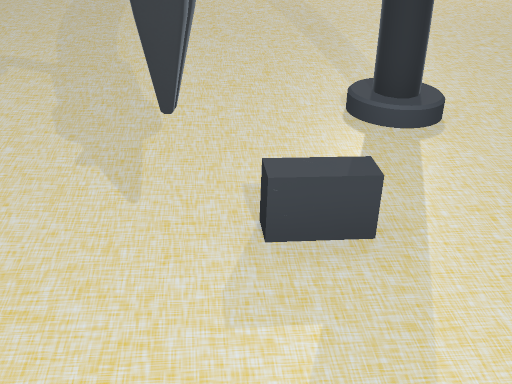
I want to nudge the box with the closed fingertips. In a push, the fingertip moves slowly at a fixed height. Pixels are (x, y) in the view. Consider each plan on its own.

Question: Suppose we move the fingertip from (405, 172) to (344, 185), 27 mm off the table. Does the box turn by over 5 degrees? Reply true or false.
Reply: false

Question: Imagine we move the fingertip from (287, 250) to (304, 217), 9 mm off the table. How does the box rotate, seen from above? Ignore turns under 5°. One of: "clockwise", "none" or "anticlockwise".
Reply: clockwise

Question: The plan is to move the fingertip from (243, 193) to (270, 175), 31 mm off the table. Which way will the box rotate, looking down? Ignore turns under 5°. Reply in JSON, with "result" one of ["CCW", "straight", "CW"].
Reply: {"result": "CW"}

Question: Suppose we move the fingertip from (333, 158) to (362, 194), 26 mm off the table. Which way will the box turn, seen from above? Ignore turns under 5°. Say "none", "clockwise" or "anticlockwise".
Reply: clockwise

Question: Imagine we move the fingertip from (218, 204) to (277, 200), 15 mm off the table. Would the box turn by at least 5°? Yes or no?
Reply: Yes

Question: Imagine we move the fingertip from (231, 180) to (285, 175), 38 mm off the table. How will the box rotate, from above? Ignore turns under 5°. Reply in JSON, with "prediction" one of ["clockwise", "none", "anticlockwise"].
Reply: {"prediction": "none"}
